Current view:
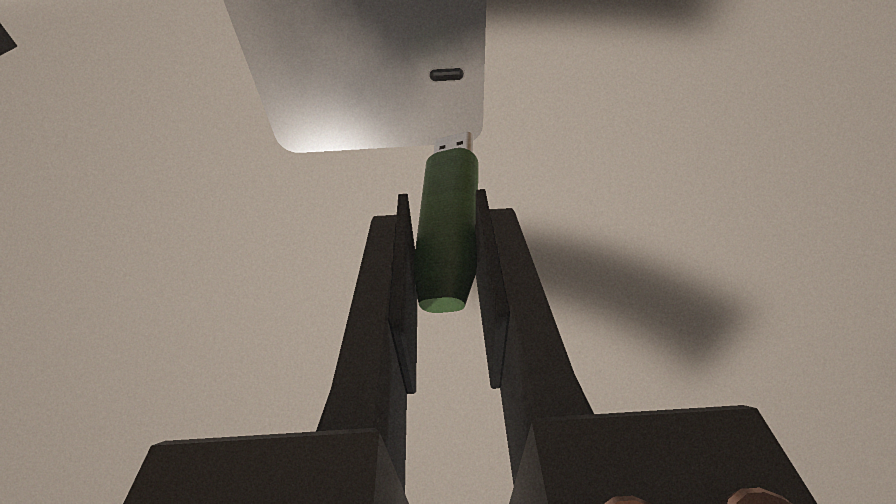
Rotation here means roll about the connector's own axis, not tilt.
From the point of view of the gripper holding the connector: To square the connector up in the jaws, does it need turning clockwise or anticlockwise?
Clockwise
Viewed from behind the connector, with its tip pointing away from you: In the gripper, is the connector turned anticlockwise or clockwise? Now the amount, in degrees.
18° anticlockwise
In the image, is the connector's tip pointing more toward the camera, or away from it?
Away
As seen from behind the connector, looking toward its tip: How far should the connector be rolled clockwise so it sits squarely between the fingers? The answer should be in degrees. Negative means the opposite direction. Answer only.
18
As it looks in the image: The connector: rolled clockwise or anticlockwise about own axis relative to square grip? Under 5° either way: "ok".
Anticlockwise
